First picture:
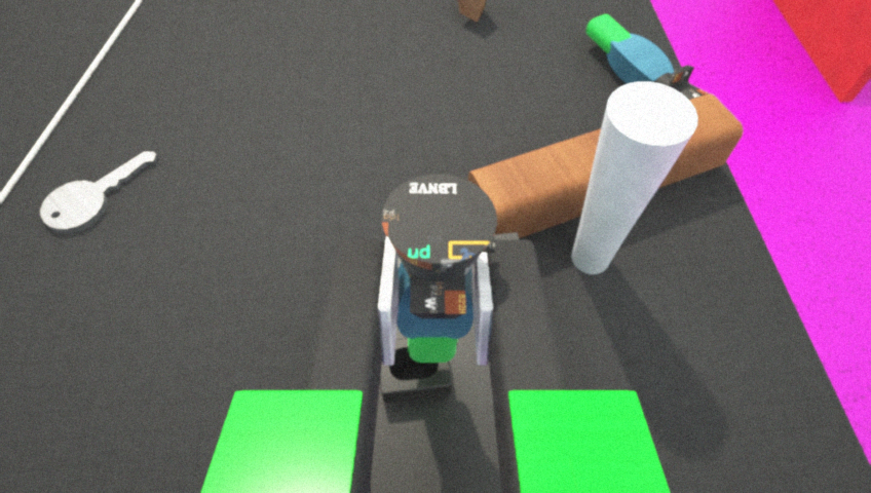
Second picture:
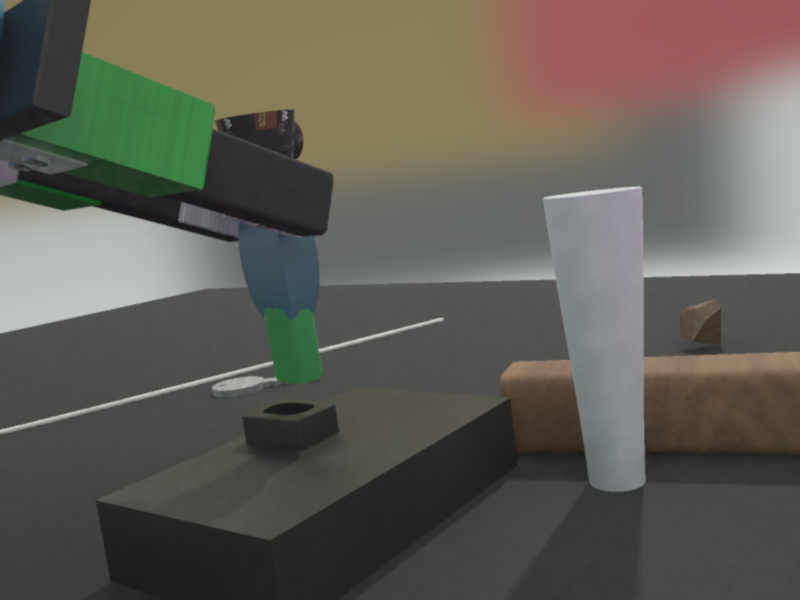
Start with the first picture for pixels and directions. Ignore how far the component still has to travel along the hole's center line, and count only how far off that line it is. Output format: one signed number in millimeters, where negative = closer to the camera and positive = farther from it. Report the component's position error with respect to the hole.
0.7

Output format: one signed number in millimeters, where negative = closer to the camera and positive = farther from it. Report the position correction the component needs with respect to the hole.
-0.7

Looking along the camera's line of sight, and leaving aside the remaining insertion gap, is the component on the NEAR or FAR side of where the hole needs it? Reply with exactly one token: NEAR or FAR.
FAR

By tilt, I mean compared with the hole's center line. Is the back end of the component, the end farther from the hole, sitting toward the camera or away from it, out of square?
Toward the camera

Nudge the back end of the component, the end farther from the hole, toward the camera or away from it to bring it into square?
Away from it

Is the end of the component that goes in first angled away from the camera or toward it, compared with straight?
away

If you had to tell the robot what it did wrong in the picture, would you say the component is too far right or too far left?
I'd say it's too far right.

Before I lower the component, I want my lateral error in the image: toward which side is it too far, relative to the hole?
The right.

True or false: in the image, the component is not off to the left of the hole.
True

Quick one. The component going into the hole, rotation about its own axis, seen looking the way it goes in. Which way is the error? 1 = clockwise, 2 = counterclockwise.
1

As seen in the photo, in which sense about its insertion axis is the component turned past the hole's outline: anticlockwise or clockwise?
clockwise
